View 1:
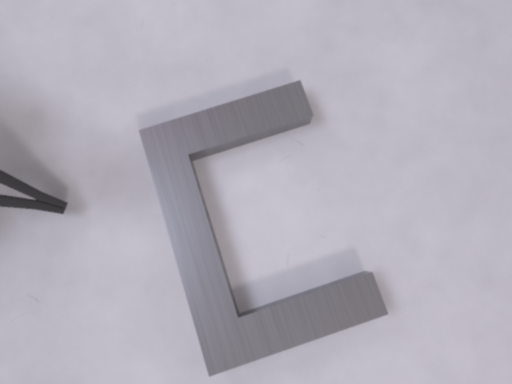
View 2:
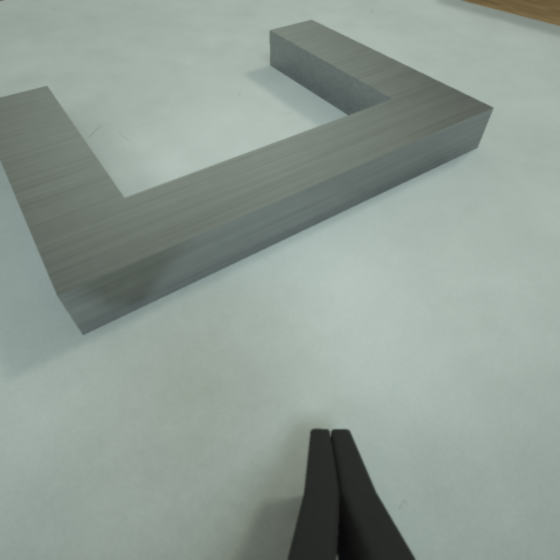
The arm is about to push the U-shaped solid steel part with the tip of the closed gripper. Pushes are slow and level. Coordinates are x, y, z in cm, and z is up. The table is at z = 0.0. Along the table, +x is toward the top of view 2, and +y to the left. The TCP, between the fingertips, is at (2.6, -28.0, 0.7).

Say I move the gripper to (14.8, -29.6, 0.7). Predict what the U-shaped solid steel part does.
It slides, and turns counterclockwise by about 15° (seen from above).

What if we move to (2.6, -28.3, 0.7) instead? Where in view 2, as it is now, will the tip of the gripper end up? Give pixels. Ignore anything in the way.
(343, 461)

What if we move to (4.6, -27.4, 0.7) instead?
(296, 376)

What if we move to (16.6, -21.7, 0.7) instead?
(157, 123)

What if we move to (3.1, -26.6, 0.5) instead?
(263, 443)
